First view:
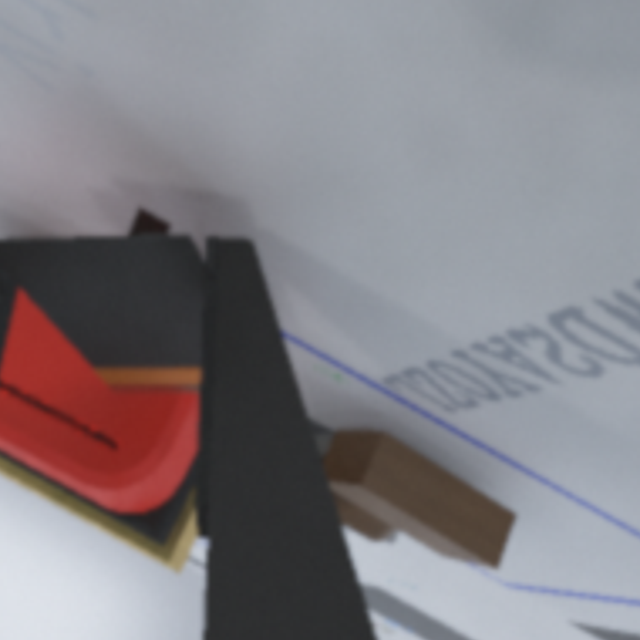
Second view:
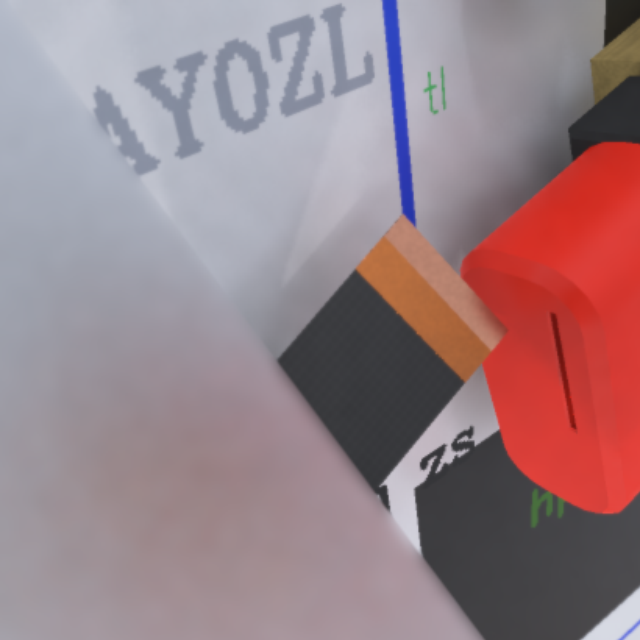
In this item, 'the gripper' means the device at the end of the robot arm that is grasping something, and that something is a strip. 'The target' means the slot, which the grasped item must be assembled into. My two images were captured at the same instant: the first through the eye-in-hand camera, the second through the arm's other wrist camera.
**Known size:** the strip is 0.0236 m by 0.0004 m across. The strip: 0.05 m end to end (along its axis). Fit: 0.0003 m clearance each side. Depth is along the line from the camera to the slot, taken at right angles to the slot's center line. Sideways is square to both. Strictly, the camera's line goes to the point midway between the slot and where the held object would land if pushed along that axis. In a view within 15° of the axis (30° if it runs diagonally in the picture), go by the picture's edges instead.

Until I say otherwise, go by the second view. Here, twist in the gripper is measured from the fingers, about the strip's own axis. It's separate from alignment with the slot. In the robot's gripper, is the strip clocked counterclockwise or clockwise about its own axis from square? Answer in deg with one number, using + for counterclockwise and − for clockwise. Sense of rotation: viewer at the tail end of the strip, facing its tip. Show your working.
Across its tip, its midline runs from (405, 217) to (505, 327)
Square in the fingers, that would run from (402, 217) to (509, 327)
So it's rolled about 4° clockwise
Answer: -4

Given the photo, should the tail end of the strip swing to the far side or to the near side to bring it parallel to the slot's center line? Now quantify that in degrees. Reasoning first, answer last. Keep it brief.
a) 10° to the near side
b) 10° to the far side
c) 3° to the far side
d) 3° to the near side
If it were straight, the strip would be seen about 59° from end-on
It's seen about 69° from end-on
Its tail end leans 69 - 59 = 10° to the far side, so its tip points to the near side
Answer: a

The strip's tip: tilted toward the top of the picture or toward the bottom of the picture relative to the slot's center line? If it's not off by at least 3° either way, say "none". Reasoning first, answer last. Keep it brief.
Tip at (456, 274)
20 mm back along its center line: (365, 382)
If it were straight, that would be at (355, 363)
The difference has a component of 18.7 px toward the bottom of the picture
At about 7.42 px/mm, that's 18.7 / 7.42 = 2.5 mm
Its tail end leans asin(2.5 / 20) = 7° that way, so its tip points toward the top of the picture
Answer: Up

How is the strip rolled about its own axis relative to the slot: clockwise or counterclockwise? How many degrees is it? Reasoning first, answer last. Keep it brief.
Across its tip, its midline runs from (405, 217) to (505, 327)
Matched to the slot, that would run from (426, 219) to (483, 321)
So it's rolled about 23° counterclockwise
Answer: Counterclockwise, 23°
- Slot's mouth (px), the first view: (45, 408)
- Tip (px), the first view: (192, 390)
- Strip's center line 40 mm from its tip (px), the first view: (109, 275)
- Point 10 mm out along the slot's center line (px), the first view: (32, 393)
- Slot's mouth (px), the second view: (562, 375)
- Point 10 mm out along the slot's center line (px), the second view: (517, 419)
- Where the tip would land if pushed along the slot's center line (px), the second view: (478, 255)
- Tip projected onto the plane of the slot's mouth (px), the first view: (194, 397)

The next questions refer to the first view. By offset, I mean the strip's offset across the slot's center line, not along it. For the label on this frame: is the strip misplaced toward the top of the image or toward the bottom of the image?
Top

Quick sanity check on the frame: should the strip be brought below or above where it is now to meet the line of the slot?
Below
